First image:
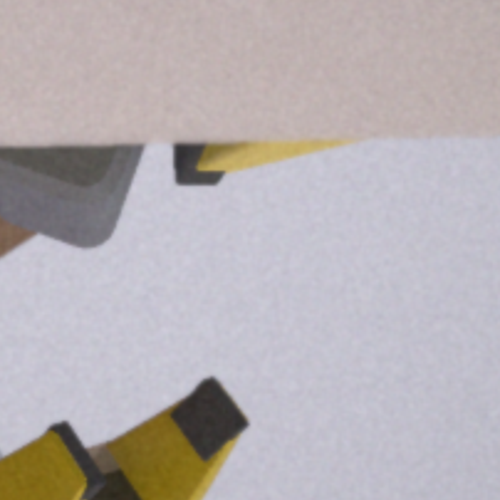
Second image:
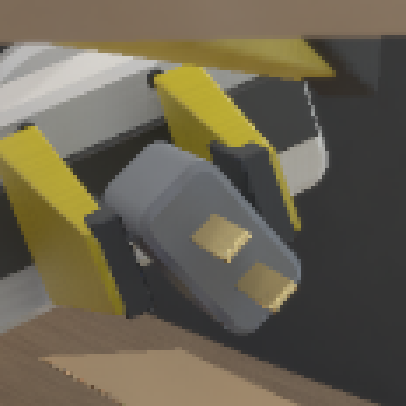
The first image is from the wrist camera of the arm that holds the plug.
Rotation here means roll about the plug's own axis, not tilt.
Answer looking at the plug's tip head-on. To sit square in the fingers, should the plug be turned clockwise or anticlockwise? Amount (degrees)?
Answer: 21 degrees clockwise
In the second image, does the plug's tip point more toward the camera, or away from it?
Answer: toward
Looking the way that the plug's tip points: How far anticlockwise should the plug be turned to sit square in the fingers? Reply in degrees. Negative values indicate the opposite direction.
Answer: 21
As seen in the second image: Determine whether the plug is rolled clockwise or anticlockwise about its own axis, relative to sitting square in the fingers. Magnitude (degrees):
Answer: 21 degrees anticlockwise
